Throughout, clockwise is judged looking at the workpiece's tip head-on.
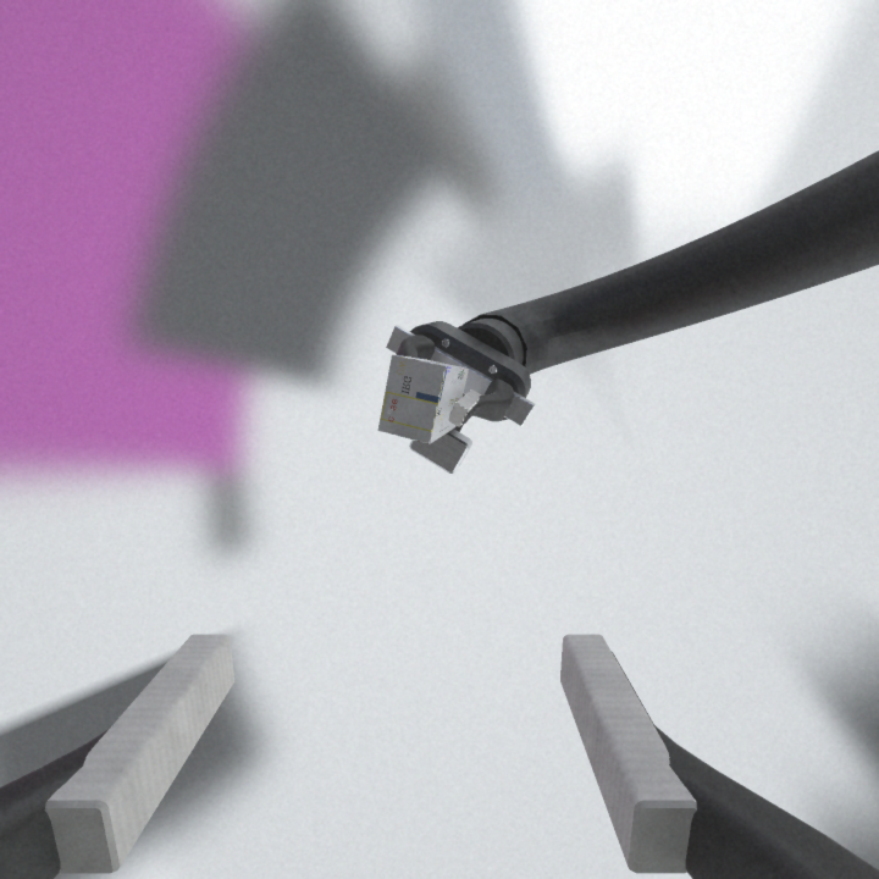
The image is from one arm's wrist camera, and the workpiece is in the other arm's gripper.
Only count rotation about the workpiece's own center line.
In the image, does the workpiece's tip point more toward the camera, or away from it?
toward

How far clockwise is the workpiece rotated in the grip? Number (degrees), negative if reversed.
-17.1
